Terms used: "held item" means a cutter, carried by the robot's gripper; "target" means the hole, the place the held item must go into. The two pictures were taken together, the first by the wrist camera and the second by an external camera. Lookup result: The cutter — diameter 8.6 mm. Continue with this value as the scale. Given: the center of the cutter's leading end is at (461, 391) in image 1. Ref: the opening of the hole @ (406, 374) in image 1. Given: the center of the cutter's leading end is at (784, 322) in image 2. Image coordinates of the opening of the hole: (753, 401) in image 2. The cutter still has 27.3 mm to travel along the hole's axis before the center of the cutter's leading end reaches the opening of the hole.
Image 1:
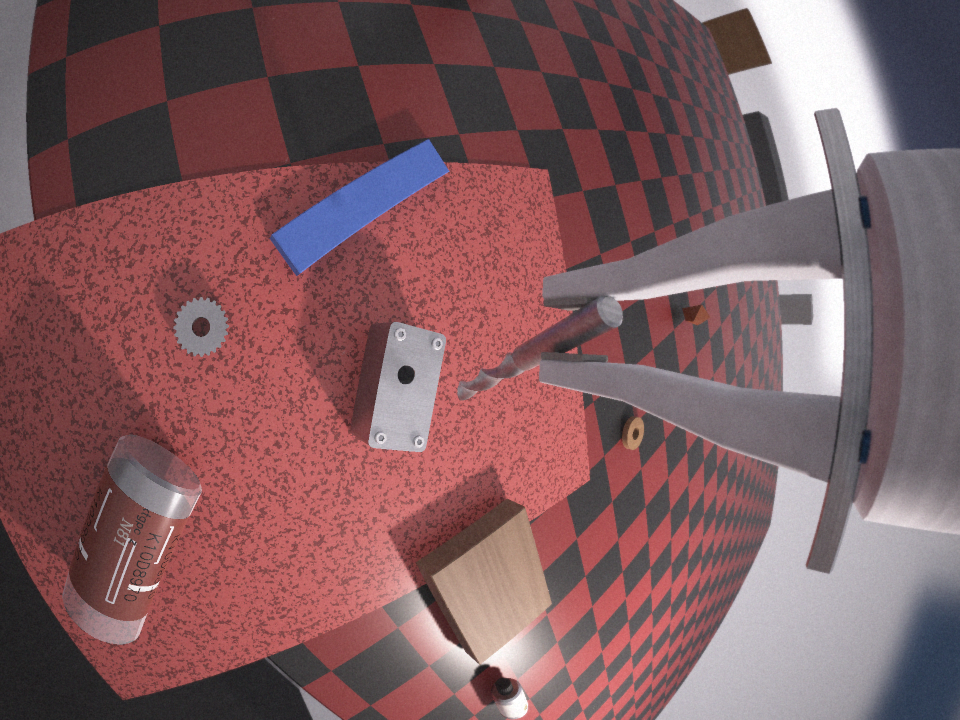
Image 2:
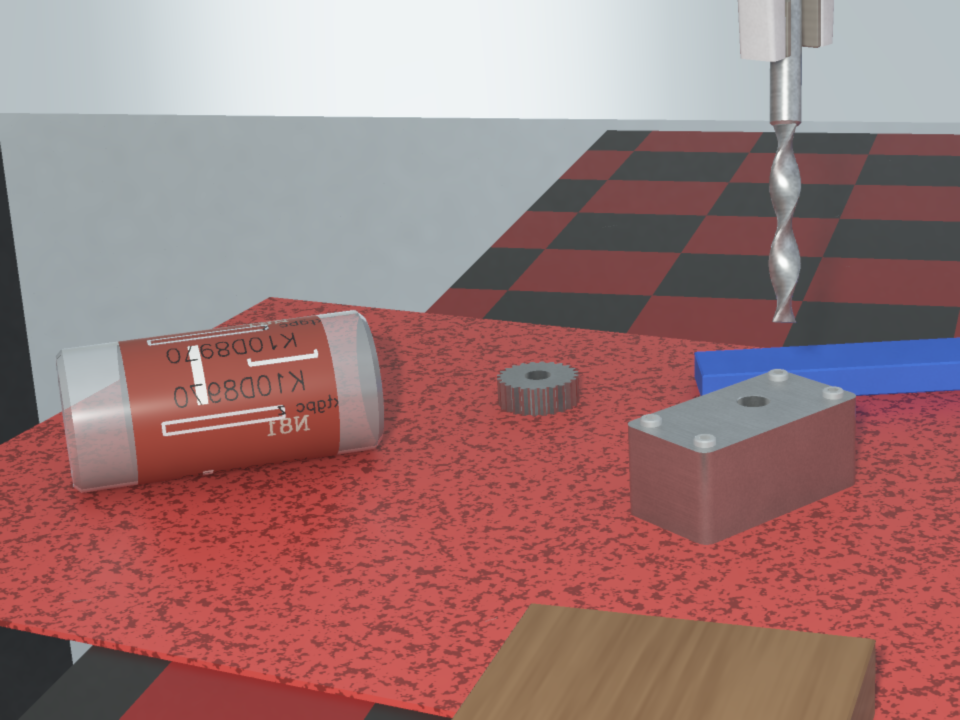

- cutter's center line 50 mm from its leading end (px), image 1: (517, 361)
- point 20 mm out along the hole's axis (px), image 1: (426, 378)
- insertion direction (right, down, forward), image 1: [-0.59, -0.05, 0.80]
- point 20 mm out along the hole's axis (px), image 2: (752, 333)
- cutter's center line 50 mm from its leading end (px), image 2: (785, 138)
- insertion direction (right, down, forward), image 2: [0.05, 0.94, 0.33]
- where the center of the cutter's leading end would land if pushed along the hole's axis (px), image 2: (784, 416)
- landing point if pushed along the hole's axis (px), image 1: (430, 385)
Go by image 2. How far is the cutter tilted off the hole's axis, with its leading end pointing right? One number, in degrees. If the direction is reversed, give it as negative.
-1
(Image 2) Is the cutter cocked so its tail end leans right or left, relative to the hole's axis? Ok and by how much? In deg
right, 1°
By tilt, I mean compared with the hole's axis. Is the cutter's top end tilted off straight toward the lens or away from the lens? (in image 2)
Away from the lens, 22 degrees.
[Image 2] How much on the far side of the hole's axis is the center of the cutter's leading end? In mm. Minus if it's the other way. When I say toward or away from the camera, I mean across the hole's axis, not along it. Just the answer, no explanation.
-12
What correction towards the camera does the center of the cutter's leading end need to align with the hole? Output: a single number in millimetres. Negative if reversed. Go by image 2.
-12
